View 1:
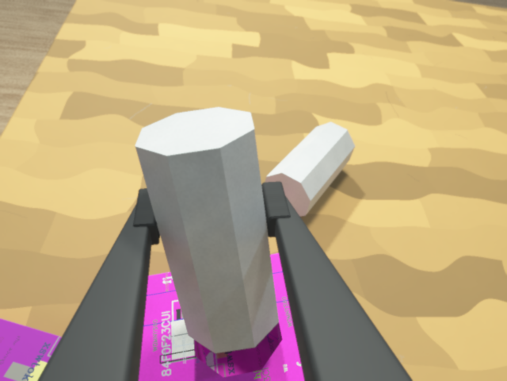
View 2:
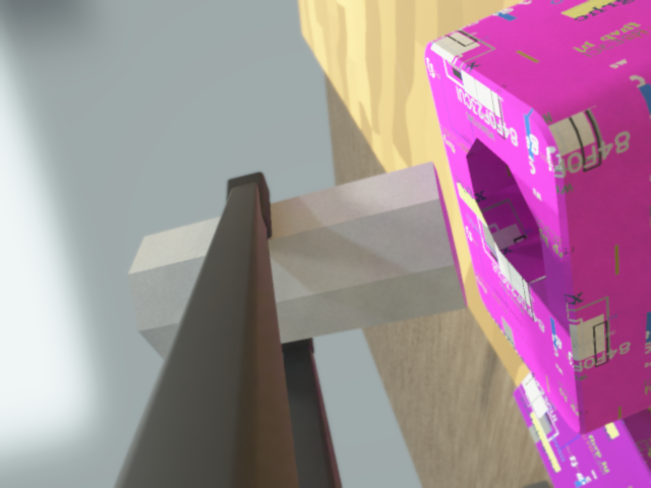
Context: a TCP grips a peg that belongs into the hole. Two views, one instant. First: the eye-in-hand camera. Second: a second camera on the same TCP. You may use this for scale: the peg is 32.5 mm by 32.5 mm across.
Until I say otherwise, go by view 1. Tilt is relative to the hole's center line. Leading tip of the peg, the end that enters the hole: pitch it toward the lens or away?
Away

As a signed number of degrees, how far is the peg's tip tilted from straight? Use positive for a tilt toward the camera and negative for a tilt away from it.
+17°

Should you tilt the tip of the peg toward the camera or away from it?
away
